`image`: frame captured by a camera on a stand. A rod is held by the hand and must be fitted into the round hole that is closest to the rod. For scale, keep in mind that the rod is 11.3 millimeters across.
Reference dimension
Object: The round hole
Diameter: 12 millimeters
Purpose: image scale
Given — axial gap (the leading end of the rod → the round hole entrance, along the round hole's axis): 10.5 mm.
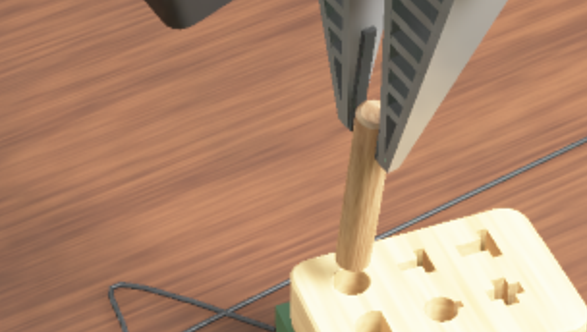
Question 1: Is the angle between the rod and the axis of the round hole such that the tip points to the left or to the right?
Left
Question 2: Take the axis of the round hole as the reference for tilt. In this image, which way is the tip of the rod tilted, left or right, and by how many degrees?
Left, 5 degrees
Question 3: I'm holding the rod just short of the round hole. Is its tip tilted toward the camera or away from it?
Away from the camera.
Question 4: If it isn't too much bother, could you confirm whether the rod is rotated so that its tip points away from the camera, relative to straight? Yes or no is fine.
Yes
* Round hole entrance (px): (351, 280)
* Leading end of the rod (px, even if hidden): (352, 259)
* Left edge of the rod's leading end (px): (338, 258)
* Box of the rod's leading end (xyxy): [338, 248, 366, 271]
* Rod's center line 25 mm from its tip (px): (360, 211)
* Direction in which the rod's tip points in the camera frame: [0.00, 0.65, 0.76]
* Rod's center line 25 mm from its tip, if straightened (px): (352, 202)
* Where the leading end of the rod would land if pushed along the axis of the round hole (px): (352, 282)
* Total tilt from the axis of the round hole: 9°
